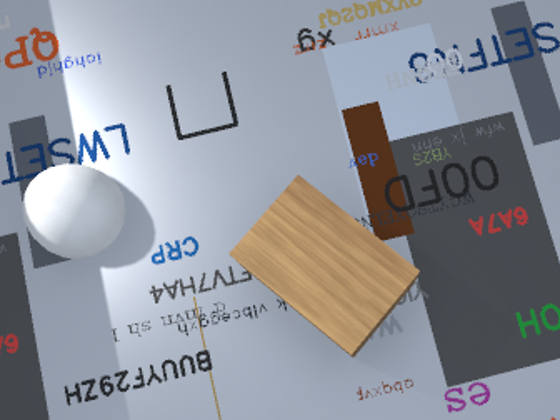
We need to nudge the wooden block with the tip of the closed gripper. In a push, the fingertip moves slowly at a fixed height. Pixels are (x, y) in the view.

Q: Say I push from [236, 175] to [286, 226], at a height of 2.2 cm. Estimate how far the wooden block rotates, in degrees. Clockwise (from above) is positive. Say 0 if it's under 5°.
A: 0
